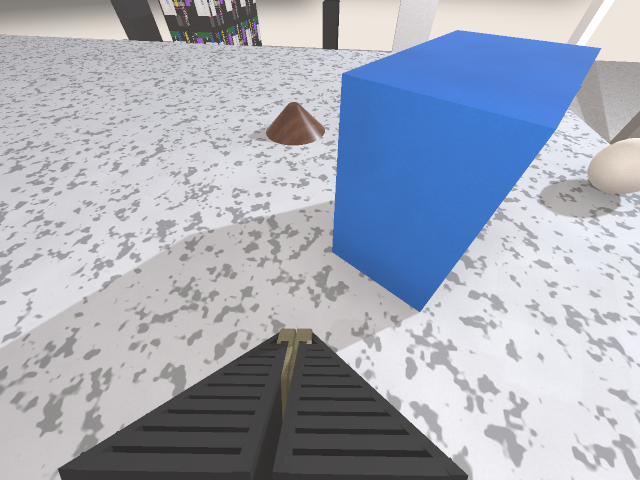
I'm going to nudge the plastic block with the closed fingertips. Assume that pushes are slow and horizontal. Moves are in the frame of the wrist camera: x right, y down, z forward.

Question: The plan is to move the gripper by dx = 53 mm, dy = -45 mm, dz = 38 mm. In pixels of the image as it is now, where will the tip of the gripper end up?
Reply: (397, 239)

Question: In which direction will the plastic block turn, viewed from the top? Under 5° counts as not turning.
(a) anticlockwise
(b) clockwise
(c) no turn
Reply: c
